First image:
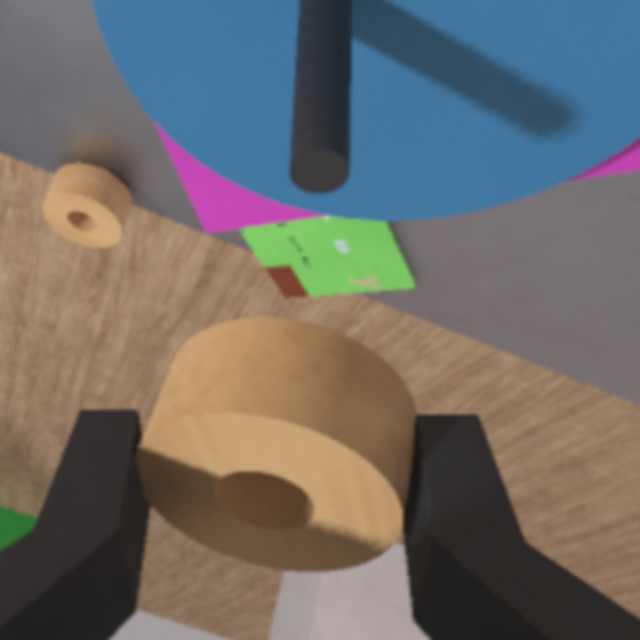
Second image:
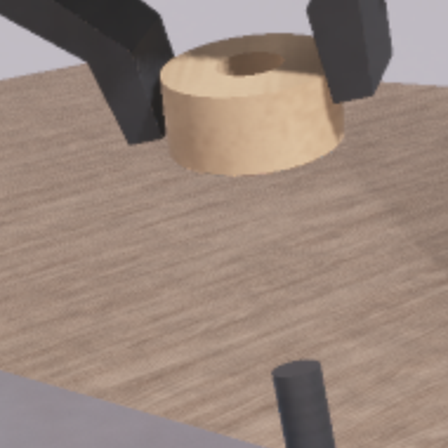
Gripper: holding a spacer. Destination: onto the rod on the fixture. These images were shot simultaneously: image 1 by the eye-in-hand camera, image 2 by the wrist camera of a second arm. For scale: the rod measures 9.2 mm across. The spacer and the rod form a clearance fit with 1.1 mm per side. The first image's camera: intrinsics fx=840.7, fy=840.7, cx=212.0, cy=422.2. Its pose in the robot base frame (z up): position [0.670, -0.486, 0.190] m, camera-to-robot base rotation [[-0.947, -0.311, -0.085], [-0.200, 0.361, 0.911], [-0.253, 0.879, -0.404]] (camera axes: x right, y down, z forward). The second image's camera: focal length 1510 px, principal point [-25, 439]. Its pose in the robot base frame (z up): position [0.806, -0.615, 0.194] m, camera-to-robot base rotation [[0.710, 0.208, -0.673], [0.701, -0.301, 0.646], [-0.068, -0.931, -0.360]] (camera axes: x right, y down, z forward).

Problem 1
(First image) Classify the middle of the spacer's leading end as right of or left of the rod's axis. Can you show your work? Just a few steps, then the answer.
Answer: Leading end at [289, 406], rod at [319, 172]
Gap along the axis ≈ 44.3 mm
Pushed straight on, it lands at [303, 139]
Its miss has a component of 17.5 px left
Scale that way ≈ 6.8 px/mm
Offset = 17.5 / 6.8 = 2.6 mm
Answer: Left
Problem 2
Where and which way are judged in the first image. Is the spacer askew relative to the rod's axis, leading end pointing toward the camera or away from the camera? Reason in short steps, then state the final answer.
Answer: If it were straight, the spacer would be seen about 61° from end-on
It's seen about 51° from end-on
Its back end leans 61 - 51 = 10° toward the camera, so its leading end points away from the camera
Answer: Away
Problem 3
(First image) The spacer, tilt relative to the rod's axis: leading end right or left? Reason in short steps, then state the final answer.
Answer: Leading end at [289, 406]
10 mm back along its center line: [271, 473]
If it were straight, that would be at [285, 482]
The difference has a component of 14.4 px left
At about 8.81 px/mm, that's 14.4 / 8.81 = 1.6 mm
Its back end leans asin(1.6 / 10) = 9° that way, so its leading end points right
Answer: Right
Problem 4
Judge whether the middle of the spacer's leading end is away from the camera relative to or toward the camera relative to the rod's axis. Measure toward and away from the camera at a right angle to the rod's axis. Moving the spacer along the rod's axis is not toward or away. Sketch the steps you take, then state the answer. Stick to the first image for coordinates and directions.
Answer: The first image: leading end at [289, 406], rod at [319, 172]
The second image: leading end at [255, 141], rod at [296, 368]
Let g be the gap along the axis, d the offset away from the first image's camera, and s the offset to the right in the first image
s ≈ -2.6 mm
In the first image it looks 27.0 mm out along the axis: 0.71 g + 0.7 d + 0.01 s = 27.0
In the second image it looks 40.0 mm out along the axis: 0.95 g + 0.29 d + 0.11 s = 40.0
Solving: g = 44.4 mm, d = -6.4 mm
Answer: Toward
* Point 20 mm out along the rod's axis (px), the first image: [315, 278]
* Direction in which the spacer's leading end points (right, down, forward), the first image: [0.26, -0.77, 0.59]
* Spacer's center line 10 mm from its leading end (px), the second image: [251, 85]
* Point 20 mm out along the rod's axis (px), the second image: [277, 265]
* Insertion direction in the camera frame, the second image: [0.24, 0.92, 0.31]
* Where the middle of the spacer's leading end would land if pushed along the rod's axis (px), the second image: [299, 379]
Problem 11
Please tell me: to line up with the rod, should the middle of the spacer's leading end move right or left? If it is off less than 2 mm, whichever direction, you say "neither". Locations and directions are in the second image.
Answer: neither
